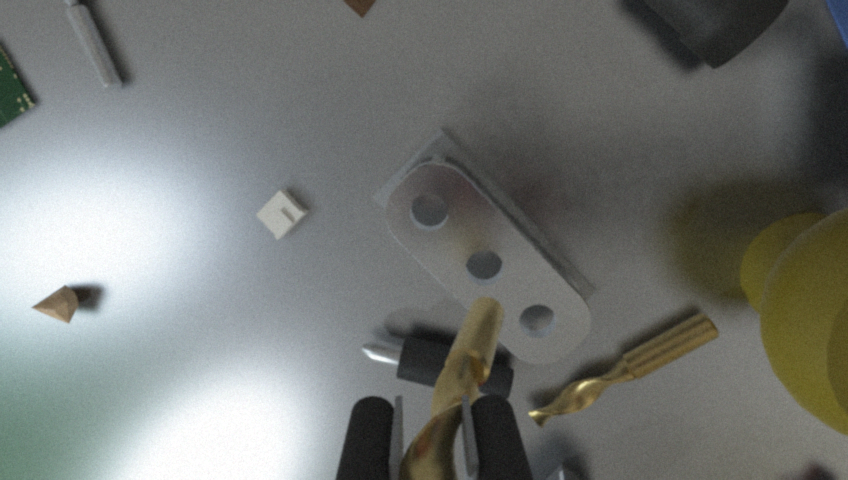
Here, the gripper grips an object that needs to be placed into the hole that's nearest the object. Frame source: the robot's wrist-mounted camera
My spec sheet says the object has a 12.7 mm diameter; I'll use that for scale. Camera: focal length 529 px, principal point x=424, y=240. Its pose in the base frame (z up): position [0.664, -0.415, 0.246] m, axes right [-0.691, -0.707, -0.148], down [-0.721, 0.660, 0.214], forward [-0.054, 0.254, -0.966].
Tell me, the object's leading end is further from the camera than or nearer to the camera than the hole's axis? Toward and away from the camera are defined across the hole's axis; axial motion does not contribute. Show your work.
Leading end at x=487, y=312, hole at x=484, y=268
Gap along the axis ≈ 26.9 mm
Pushed straight in, it lands at x=484, y=284
Its miss has a component of 15.9 px further from the camera
Scale that way ≈ 2.34 px/mm
Offset = 15.9 / 2.34 = 6.8 mm
=> Further

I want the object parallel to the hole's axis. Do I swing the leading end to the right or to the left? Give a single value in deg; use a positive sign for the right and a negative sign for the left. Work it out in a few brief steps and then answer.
Leading end at x=487, y=312
50 mm back along its center line: x=460, y=386
If it were straight, that would be at x=494, y=391
The difference has a component of 32.8 px to the left
At about 3.78 px/mm, that's 32.8 / 3.78 = 8.7 mm
Its back end leans asin(8.7 / 50) = 10° that way, so its leading end points to the right
=> -10

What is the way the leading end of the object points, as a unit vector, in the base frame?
[-0.03, -0.12, -0.99]

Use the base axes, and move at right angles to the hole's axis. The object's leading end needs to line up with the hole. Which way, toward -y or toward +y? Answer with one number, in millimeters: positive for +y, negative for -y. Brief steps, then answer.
Move to the right ≈ 0.6 mm, along [-0.61, -0.79, -0.06]
Move further from the camera ≈ -6.8 mm, along [-0.78, 0.61, -0.08]
y: 0.6 × -0.79 + -6.8 × 0.61 = -4.6 mm
=> -4.6

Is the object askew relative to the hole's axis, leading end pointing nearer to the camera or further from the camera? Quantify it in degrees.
Further, 2°

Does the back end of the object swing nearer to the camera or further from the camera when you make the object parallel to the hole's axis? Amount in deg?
Further, 2°

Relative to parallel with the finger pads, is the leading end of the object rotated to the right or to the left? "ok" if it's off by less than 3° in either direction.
Right

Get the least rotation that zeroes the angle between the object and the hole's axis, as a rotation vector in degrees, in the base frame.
[7, -8, 1]
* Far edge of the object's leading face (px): x=488, y=325
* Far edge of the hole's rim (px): x=486, y=285
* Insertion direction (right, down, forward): [0.08, -0.29, 0.96]
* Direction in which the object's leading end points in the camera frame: [0.25, -0.27, 0.93]
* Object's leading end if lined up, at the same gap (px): x=487, y=294
